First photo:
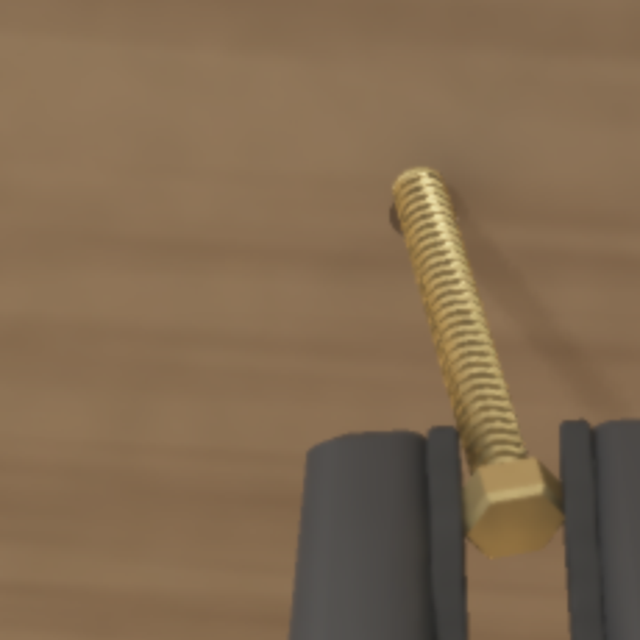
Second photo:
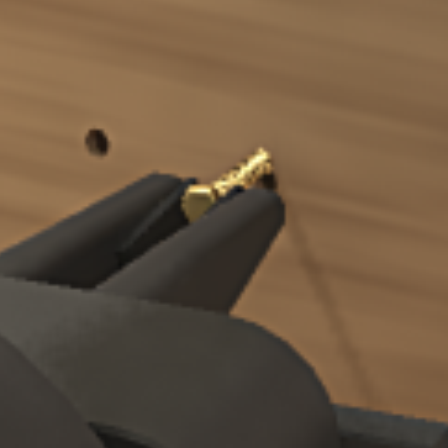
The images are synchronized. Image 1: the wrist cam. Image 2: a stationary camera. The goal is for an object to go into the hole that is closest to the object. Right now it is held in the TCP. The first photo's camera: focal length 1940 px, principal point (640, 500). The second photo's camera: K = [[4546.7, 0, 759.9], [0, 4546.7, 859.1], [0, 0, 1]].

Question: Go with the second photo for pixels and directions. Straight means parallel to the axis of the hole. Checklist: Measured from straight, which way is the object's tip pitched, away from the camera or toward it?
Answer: The tip is pitched 17.4° away from the camera.
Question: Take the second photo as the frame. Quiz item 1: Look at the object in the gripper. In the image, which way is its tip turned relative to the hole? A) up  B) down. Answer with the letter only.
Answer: A
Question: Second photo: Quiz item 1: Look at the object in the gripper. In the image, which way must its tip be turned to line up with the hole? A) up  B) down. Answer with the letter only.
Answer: B
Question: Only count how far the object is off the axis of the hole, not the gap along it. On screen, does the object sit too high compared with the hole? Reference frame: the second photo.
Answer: Yes
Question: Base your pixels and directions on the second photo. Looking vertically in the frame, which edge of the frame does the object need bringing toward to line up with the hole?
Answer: The bottom edge
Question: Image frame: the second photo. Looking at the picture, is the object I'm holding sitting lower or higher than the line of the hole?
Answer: higher
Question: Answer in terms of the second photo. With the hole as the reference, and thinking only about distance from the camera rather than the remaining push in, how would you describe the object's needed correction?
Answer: Further from the camera
